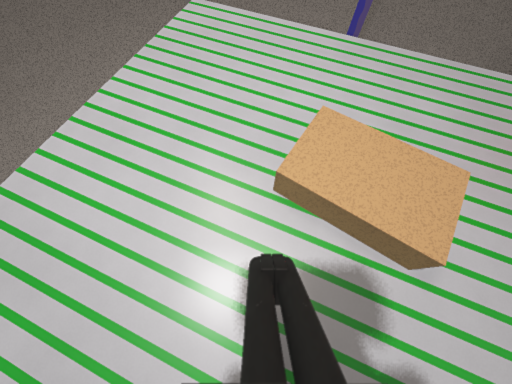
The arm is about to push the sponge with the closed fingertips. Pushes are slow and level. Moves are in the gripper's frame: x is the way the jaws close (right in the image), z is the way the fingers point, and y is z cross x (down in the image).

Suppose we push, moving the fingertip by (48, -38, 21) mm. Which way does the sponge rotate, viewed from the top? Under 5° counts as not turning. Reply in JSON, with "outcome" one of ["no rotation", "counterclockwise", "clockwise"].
{"outcome": "no rotation"}
